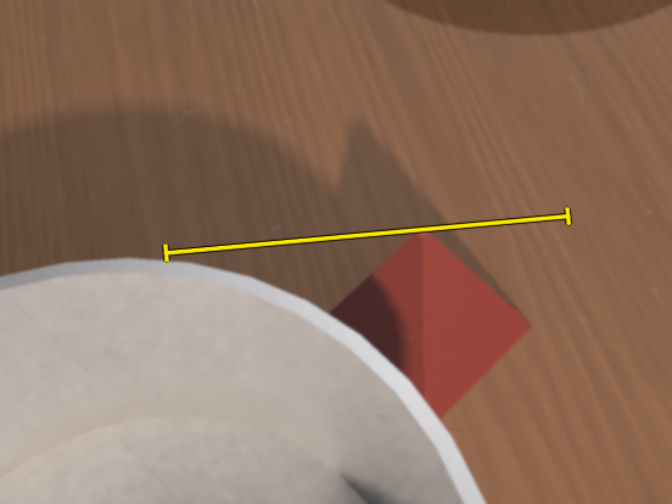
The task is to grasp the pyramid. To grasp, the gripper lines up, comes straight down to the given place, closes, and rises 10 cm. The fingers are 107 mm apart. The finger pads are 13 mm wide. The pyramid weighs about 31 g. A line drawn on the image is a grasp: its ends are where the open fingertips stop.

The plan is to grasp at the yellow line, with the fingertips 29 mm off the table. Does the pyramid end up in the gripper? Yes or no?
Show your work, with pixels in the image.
Open fingertips: (166, 253) and (568, 216)
Way in: clear.
The fingers overlap it by 9 mm from their tips.
They meet a corner or a slope.
That's too steep for friction to hold.
Answer: No
